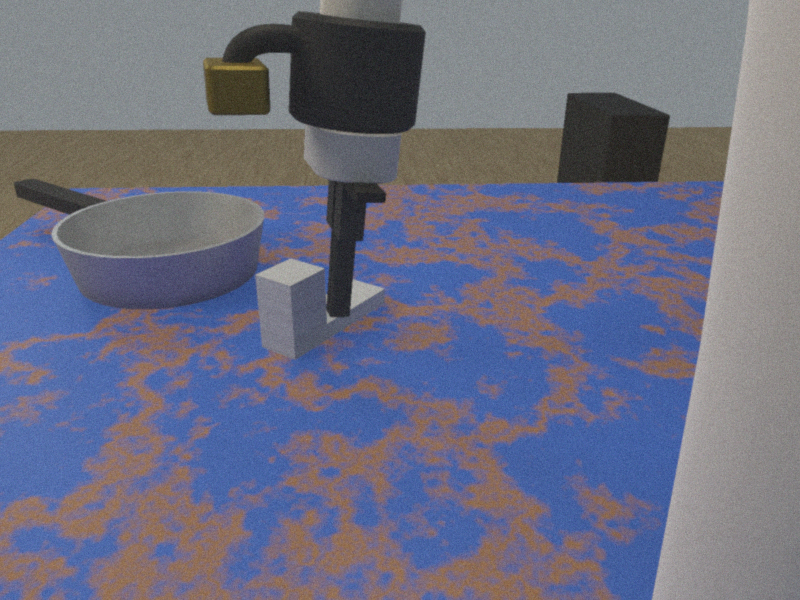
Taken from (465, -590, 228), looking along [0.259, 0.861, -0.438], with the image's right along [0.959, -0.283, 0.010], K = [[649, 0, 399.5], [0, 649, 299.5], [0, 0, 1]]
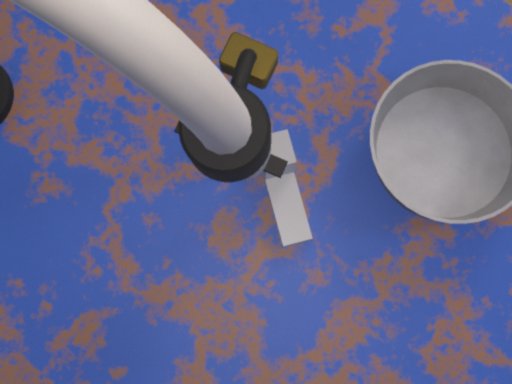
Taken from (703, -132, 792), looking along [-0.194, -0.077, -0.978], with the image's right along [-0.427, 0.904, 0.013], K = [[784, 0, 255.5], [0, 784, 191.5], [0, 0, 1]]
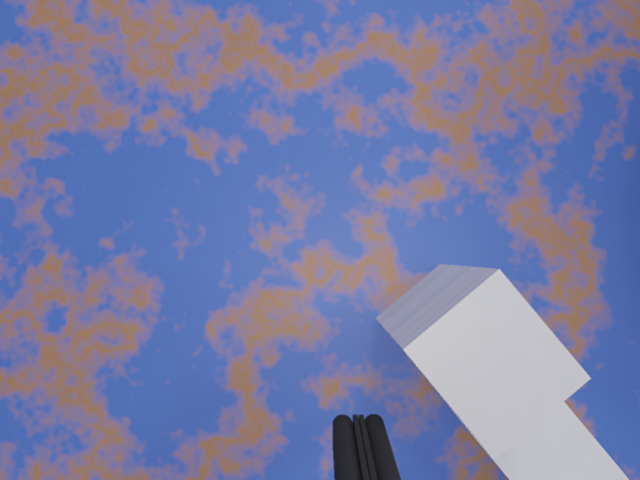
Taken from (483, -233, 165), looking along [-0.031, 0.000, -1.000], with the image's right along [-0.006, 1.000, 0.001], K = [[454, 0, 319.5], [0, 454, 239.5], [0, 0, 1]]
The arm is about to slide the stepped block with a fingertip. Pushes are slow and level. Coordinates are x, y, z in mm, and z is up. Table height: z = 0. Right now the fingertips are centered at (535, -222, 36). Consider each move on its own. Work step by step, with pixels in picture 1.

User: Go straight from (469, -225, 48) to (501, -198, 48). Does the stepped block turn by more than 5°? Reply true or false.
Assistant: Center of mass: (309, 308)
Path: (232, 310) to (280, 286)
Looking along the push, its line passes 1 mm right of the center of mass.
That leaves almost no lever to turn it.
Answer: false

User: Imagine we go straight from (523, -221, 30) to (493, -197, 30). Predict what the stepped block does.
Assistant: Center of mass: (309, 308)
Path: (320, 323) to (269, 312)
Looking along the push, its line passes 33 mm left of the center of mass.
Pushing on the left turns it clockwise.
Answer: It slides, and turns clockwise by about 30° (seen from above).

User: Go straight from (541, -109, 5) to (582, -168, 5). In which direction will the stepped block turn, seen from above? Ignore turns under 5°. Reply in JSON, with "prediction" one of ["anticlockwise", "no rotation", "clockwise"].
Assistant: Center of mass: (309, 308)
Path: (319, 285) to (386, 311)
Looking along the push, its line passes 55 mm left of the center of mass.
Pushing on the left turns it clockwise.
Answer: {"prediction": "clockwise"}

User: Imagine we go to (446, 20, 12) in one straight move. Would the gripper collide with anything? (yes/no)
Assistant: Path of the gripper's tip: (337, 312) to (195, 235)
Height above the table: 36 mm to 12 mm
After 18 mm, a finger hits the stepped block at (313, 300).
Answer: yes

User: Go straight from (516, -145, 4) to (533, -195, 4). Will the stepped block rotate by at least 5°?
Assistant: Center of mass: (309, 308)
Path: (294, 308) to (329, 337)
Looking along the push, its line passes 5 mm left of the center of mass.
Pushing on the left turns it clockwise.
Answer: Yes.

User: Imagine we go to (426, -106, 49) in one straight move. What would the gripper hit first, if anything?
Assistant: Path of the gripper's tip: (337, 312) to (163, 247)
Height above the table: 36 mm to 49 mm
After 18 mm, a finger hits the stepped block at (305, 300).
Answer: The stepped block
